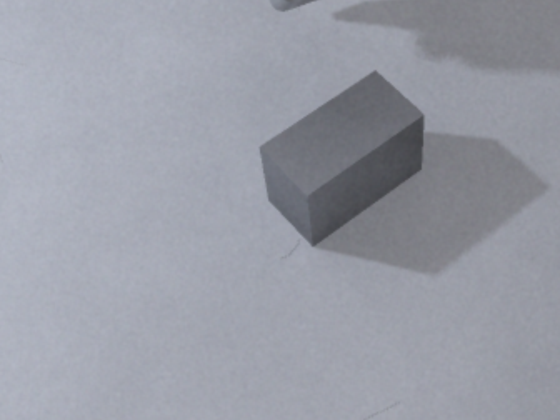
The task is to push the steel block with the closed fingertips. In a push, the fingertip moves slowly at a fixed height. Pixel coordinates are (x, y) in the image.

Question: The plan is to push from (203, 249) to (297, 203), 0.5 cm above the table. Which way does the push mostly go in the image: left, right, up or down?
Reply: right

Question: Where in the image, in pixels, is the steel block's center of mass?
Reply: (344, 158)

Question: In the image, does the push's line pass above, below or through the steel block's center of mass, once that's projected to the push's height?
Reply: Through it

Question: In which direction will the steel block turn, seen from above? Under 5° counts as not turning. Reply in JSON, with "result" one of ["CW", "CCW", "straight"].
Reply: {"result": "straight"}
